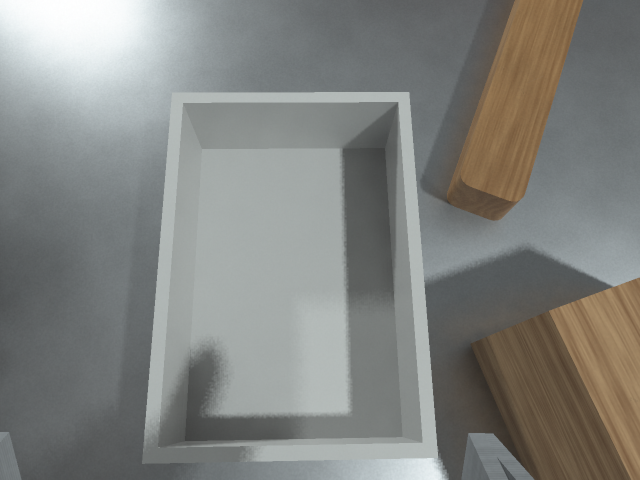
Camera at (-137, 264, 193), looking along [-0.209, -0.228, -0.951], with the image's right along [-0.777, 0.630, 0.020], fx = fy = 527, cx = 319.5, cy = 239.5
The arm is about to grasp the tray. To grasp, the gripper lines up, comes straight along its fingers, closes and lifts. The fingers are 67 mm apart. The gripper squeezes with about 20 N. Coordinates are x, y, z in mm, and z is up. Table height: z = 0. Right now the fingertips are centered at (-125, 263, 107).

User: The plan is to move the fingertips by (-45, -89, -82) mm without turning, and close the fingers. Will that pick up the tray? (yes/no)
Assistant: yes

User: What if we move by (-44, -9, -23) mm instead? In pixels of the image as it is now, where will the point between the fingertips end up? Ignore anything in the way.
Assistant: (398, 271)

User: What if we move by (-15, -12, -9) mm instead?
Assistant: (277, 336)

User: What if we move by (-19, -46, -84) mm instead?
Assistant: (235, 279)
